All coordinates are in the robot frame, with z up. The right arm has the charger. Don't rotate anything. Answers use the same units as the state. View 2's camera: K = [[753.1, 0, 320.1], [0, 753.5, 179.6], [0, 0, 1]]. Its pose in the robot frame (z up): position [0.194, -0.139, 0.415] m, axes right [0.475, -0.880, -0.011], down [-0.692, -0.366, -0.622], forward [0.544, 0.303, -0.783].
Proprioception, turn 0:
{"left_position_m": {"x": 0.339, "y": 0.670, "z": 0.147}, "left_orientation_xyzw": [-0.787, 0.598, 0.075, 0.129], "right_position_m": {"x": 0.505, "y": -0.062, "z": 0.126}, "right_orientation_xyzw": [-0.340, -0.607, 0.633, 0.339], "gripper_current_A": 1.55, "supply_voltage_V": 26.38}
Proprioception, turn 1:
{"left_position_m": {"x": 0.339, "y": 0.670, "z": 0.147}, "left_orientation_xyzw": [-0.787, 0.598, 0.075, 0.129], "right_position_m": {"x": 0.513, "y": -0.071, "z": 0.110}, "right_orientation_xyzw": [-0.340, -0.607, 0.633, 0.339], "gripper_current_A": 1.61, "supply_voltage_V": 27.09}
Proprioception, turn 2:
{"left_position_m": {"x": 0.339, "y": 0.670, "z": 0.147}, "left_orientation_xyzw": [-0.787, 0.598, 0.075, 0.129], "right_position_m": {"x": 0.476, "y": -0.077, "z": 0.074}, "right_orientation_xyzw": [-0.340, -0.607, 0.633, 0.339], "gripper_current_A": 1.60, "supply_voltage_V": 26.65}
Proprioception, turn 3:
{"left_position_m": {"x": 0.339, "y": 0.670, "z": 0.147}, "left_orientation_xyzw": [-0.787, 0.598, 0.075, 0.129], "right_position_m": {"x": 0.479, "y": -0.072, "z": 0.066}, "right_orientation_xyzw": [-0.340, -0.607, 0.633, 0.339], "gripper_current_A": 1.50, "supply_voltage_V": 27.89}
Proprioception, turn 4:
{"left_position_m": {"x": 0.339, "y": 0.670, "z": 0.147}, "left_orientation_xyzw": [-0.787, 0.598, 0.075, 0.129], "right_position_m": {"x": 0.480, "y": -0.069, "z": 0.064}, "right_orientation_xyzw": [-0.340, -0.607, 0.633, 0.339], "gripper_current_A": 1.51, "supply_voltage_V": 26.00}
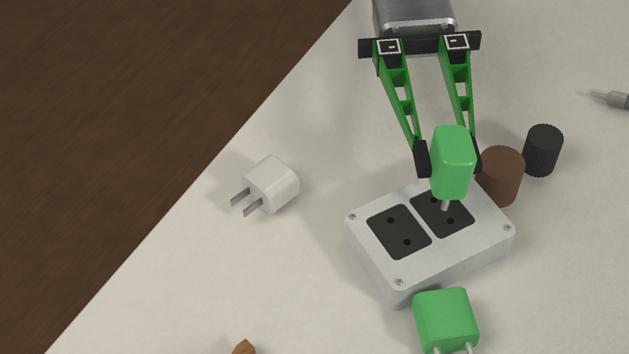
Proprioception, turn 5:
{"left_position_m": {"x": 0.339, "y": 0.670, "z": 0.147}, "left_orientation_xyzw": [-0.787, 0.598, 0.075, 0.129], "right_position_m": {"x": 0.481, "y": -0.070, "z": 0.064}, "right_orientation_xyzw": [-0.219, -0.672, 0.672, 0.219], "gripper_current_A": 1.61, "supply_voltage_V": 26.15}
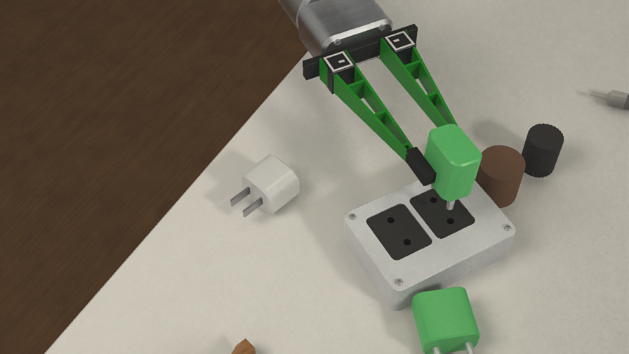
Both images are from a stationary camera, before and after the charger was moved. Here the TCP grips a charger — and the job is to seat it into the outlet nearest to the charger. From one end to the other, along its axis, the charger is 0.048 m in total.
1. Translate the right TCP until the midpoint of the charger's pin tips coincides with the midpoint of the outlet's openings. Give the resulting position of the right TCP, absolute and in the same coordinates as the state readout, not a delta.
{"x": 0.480, "y": -0.072, "z": 0.053}
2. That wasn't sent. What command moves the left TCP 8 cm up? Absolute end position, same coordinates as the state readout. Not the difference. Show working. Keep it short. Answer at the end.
Now at {"x": 0.339, "y": 0.670, "z": 0.147}
Move by {"x": 0.000, "y": 0.000, "z": 0.080}
x: 0.339 + 0.000 = 0.339
y: 0.670 + 0.000 = 0.670
z: 0.147 + 0.080 = 0.227
=> {"x": 0.339, "y": 0.670, "z": 0.227}
